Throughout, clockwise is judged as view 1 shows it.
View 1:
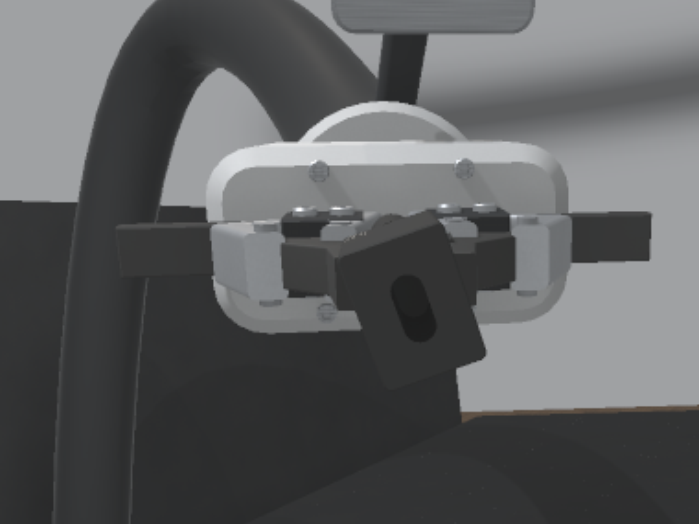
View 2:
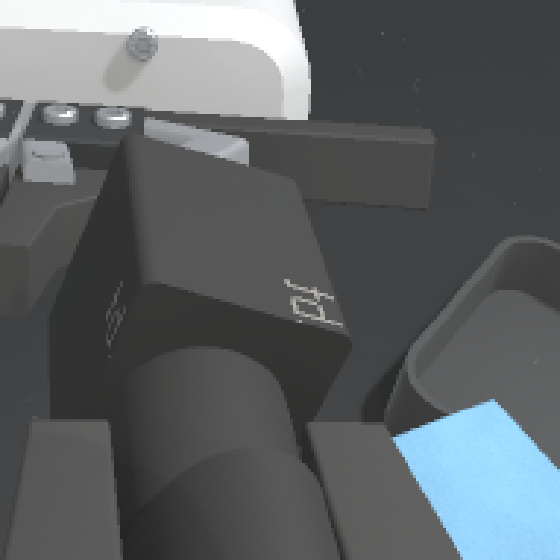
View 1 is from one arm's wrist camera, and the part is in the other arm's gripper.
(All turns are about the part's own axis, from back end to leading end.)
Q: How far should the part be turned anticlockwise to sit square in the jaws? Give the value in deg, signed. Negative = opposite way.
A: -18
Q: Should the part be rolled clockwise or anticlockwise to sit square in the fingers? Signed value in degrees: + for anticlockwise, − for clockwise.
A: -18
